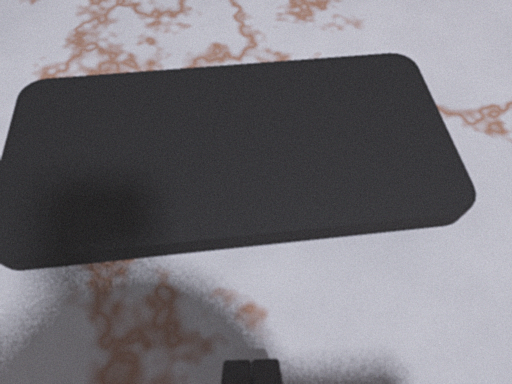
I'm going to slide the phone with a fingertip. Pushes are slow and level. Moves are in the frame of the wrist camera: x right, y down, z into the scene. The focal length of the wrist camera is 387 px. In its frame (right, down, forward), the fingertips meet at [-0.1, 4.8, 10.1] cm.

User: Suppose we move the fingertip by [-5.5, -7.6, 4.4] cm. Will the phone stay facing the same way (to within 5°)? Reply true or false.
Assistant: false
